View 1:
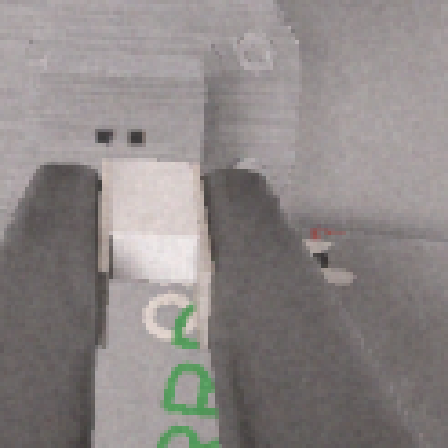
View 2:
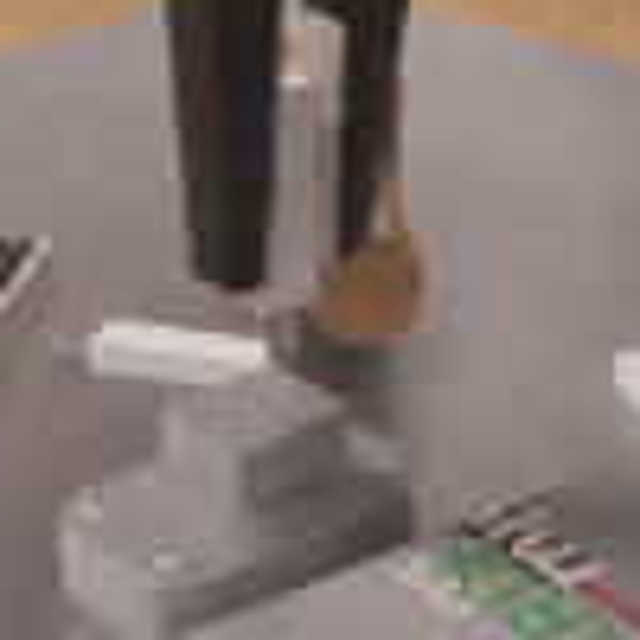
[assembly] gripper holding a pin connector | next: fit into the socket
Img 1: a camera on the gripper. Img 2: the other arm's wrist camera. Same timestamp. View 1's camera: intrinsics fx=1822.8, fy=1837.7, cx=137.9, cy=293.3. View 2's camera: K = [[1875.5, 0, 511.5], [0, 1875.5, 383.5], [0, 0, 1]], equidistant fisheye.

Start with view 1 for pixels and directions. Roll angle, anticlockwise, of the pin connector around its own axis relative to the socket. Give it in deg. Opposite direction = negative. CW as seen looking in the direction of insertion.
0
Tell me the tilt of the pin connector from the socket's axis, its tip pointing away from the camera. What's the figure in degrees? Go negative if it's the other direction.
4
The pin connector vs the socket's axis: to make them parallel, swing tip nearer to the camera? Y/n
Yes
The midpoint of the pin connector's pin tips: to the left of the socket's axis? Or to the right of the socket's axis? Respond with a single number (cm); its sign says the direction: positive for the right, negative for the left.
0.29
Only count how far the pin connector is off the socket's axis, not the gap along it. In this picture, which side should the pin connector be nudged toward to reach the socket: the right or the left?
It should be nudged toward the left.
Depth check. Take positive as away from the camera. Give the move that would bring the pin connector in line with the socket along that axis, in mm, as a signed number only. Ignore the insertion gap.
-1.1
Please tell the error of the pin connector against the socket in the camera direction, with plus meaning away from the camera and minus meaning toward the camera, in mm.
+1.1 mm
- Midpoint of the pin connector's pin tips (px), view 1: (147, 163)
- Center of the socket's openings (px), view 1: (120, 138)
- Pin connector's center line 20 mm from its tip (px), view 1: (151, 215)
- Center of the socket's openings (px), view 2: (257, 406)
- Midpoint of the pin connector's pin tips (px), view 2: (281, 358)
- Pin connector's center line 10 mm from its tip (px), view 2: (280, 280)
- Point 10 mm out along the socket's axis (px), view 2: (258, 331)
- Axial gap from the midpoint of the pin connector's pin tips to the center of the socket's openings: 0.59 cm
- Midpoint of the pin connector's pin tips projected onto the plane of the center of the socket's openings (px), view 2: (280, 401)
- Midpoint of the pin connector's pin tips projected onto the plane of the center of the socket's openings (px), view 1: (147, 147)
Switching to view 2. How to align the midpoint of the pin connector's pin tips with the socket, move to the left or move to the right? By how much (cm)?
0.28 cm left
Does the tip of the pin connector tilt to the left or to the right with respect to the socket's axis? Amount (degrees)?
3 deg right
